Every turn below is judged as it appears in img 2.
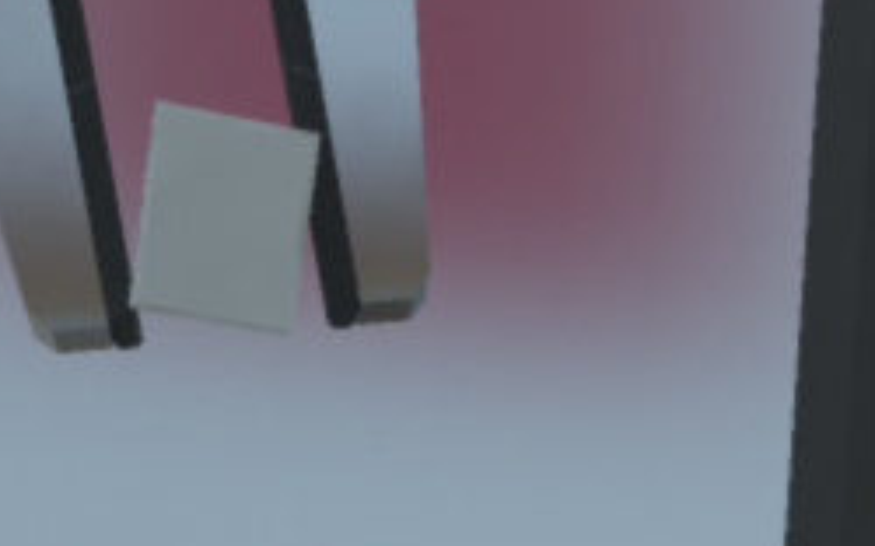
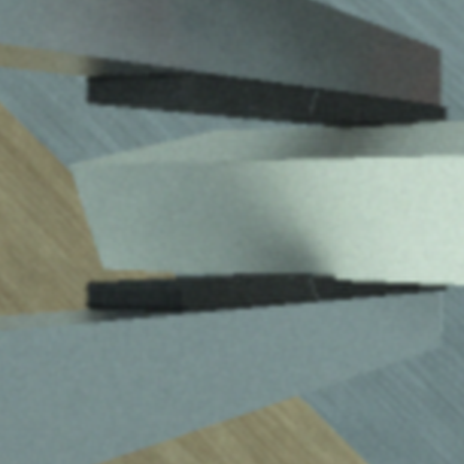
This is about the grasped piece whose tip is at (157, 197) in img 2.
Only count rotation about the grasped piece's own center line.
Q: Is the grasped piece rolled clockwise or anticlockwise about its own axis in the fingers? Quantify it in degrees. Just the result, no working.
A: anticlockwise, 17°
